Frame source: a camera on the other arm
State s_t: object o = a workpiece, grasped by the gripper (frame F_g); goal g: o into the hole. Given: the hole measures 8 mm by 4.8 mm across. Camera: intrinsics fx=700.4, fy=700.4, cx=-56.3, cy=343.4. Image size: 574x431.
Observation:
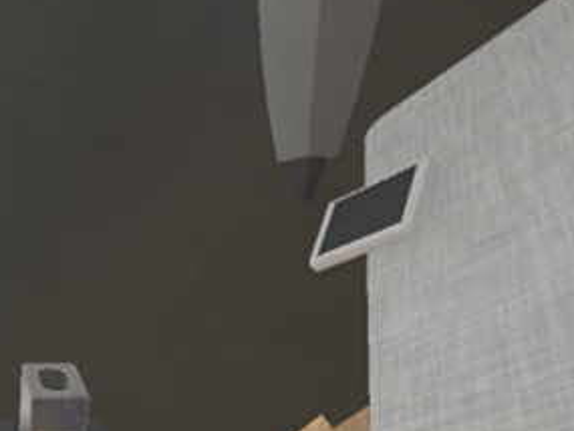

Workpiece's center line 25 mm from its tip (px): (316, 19)
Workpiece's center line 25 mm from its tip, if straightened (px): (341, 12)
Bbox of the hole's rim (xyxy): [38, 368, 70, 389]
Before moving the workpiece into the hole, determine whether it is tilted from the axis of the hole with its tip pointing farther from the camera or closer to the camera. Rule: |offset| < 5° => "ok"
Closer
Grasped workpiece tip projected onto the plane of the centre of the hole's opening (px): (266, 383)
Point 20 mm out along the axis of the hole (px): (61, 261)
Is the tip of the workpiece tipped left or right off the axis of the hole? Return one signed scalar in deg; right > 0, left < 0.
5
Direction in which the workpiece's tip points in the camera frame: [0.01, 0.99, 0.16]
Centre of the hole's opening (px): (54, 378)
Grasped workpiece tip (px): (302, 203)
